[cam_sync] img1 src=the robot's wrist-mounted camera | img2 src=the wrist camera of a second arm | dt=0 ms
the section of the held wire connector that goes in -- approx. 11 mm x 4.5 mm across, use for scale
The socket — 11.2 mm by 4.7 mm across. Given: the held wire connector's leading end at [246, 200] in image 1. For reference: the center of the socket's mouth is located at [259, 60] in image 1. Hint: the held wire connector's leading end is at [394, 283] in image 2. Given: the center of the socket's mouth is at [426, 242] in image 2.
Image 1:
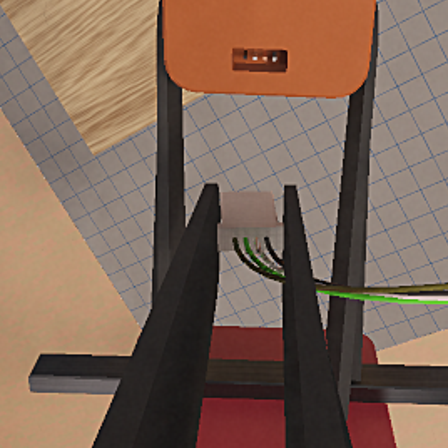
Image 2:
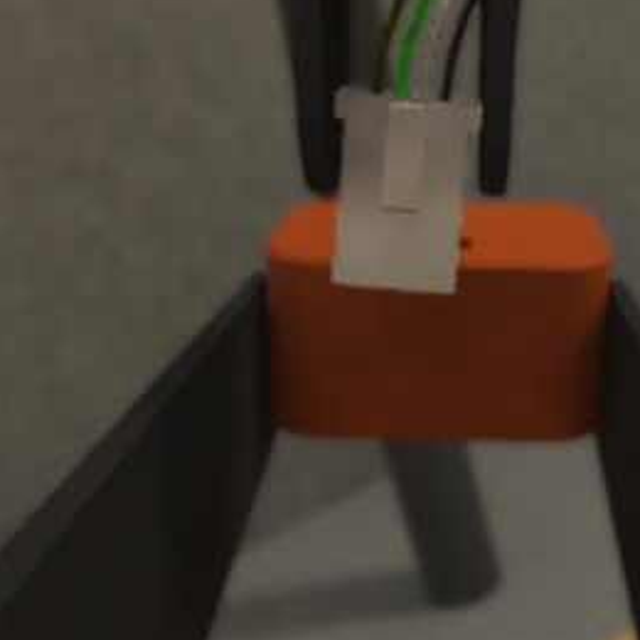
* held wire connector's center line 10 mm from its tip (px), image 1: [248, 221]
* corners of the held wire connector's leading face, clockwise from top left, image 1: [220, 191], [272, 190], [272, 209], [220, 210]
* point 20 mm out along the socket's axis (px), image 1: [257, 87]
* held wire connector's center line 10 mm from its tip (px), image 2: [403, 177]
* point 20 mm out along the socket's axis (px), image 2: [427, 77]
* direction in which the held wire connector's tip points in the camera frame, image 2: [-0.10, 0.95, 0.29]
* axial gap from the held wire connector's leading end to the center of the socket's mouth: 4.7 mm
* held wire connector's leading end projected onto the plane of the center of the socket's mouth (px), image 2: [394, 330]
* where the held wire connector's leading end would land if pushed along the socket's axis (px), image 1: [247, 191]
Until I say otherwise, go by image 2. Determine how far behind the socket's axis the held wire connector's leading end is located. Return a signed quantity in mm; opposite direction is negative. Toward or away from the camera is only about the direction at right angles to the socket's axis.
-29.0
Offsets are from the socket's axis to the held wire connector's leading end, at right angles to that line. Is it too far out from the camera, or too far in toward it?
Too far in toward the camera, 29.0 mm.
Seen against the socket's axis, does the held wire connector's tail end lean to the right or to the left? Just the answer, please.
right
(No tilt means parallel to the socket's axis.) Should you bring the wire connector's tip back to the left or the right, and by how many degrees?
The right, 5°
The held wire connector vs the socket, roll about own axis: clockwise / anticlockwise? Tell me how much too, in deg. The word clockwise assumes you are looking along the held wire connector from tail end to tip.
1 degree anticlockwise
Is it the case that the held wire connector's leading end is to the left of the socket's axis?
yes
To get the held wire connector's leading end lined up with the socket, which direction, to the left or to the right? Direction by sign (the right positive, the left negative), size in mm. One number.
3.3
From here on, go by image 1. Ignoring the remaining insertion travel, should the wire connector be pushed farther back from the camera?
No.
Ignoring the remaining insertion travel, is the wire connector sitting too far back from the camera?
Yes.
